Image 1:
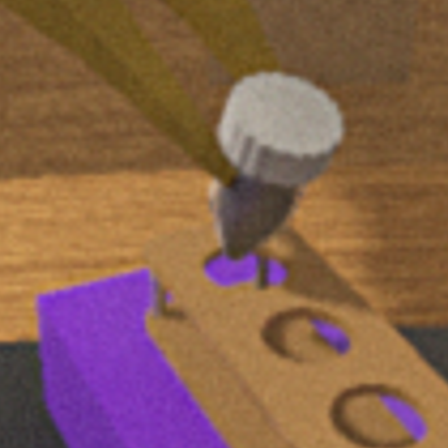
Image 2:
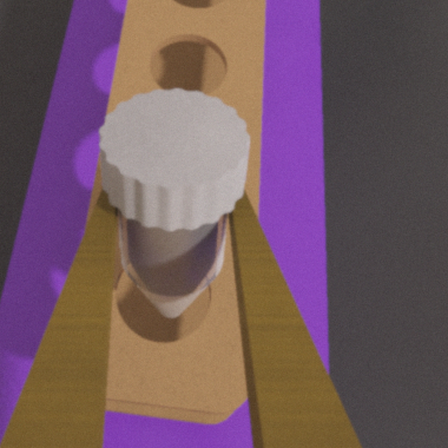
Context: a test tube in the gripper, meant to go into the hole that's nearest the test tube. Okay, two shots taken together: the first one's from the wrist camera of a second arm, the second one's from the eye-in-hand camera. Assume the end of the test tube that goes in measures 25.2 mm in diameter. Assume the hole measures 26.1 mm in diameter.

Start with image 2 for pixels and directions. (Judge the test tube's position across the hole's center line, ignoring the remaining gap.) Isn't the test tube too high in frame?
No
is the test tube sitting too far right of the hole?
yes
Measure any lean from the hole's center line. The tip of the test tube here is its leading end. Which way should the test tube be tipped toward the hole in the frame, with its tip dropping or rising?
rising
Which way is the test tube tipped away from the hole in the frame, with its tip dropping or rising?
dropping
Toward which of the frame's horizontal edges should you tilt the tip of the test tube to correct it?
Toward the top edge
